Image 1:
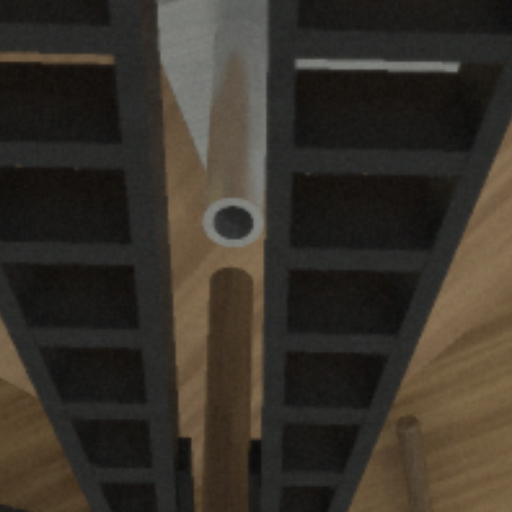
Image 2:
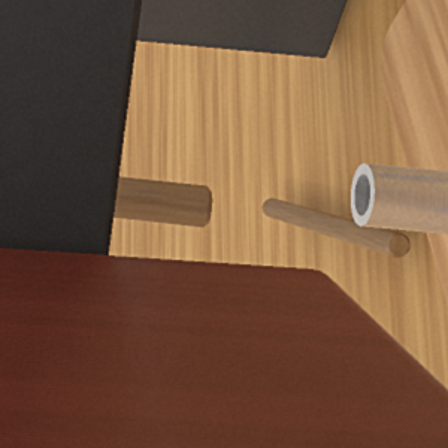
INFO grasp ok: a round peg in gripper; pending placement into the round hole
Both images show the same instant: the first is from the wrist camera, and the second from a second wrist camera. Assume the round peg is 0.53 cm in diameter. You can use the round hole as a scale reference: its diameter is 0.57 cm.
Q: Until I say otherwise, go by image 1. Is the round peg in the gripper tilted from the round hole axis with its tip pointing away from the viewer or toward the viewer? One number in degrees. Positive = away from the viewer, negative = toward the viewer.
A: -5
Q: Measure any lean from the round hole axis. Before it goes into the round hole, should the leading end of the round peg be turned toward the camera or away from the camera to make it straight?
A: away
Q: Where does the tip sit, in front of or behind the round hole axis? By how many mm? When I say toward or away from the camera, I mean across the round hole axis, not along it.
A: 10.0 mm in front
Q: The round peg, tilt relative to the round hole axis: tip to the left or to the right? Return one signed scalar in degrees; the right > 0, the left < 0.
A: -1
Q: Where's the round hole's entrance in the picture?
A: (233, 223)
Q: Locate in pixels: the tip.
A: (231, 279)
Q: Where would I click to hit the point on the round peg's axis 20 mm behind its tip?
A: (228, 412)
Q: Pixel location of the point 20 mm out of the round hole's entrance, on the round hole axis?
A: (228, 327)
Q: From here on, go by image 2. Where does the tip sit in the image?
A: (209, 207)
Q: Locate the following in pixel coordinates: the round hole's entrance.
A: (362, 194)
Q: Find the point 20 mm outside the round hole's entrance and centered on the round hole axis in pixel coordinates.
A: (210, 180)
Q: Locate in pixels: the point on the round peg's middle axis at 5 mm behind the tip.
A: (168, 202)
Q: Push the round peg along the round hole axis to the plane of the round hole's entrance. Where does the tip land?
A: (388, 223)
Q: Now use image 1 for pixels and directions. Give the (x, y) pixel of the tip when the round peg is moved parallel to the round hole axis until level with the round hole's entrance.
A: (236, 160)
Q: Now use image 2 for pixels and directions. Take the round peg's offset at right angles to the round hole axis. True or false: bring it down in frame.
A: False
